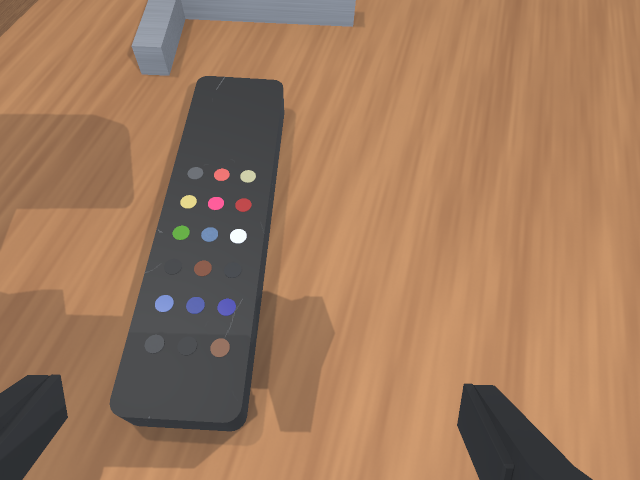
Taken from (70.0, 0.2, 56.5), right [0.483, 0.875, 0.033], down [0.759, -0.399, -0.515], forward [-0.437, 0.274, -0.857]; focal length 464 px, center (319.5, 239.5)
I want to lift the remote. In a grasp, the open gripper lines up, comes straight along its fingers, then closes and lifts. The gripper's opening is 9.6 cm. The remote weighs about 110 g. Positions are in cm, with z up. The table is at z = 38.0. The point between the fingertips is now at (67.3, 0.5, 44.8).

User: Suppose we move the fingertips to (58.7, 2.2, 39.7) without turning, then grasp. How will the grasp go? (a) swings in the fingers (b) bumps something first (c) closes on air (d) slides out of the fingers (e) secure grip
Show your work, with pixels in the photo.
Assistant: Open fingertips: (107, 220) and (331, 227)
Their height above the table: 1.7 cm
Way in: clear.
The fingers overlap it by 1.0 cm from their tips.
Width at the pads: 4.4 cm
Once gripped, the pads press on it head-on.
Weight: about 110 g
Center of mass: (217, 222)
The pads can hold that.
Answer: e

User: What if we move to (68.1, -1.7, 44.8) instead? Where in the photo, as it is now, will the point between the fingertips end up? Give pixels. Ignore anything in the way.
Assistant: (188, 479)

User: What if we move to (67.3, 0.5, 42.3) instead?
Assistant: (270, 418)
